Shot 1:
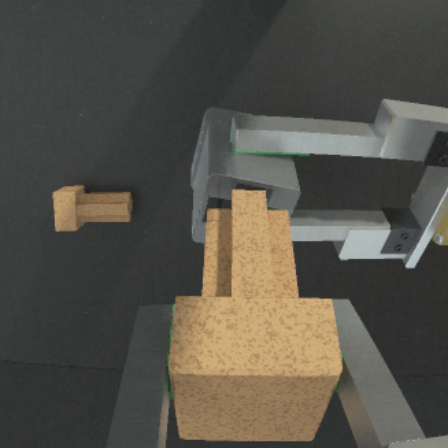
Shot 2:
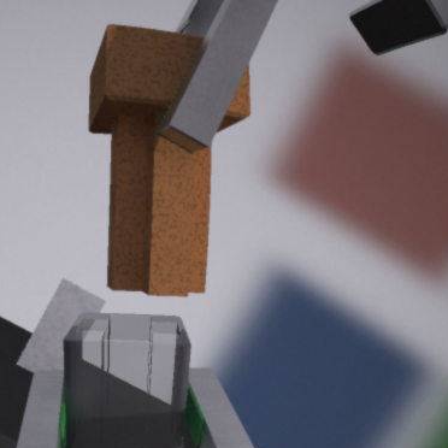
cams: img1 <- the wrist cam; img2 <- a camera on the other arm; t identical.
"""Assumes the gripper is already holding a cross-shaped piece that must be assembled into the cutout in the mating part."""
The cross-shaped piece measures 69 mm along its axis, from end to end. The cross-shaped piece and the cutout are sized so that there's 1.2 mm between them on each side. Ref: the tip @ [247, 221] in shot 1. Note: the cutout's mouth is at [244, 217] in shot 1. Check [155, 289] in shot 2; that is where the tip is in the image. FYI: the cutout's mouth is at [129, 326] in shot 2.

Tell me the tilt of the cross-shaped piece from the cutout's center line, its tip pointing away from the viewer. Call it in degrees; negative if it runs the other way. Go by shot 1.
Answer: +2

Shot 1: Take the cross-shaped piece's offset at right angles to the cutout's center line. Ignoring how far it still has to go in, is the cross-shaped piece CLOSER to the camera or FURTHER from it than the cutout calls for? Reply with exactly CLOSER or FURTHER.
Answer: CLOSER

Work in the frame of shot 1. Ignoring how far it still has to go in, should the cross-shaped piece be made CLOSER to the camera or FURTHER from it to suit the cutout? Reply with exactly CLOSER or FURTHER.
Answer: FURTHER

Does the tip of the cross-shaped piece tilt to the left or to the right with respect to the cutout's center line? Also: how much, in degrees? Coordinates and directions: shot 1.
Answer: 2° right

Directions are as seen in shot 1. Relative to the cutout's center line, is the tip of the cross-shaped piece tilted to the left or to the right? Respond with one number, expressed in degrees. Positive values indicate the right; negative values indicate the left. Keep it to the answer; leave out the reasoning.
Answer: +2

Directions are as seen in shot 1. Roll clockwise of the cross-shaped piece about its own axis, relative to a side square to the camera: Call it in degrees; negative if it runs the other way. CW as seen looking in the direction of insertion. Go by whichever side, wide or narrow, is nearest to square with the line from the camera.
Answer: +4

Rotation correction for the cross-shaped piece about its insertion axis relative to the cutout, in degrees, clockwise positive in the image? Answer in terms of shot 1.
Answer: +13
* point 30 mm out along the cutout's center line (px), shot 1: [248, 279]
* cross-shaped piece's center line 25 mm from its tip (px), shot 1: [248, 276]
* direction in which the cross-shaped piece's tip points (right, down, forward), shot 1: [0.05, -0.74, 0.67]
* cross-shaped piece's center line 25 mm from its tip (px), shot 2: [159, 201]
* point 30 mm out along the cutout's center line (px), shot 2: [131, 221]
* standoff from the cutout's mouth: 1.08 cm
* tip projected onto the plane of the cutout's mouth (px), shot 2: [153, 325]
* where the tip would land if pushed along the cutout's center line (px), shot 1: [245, 201]
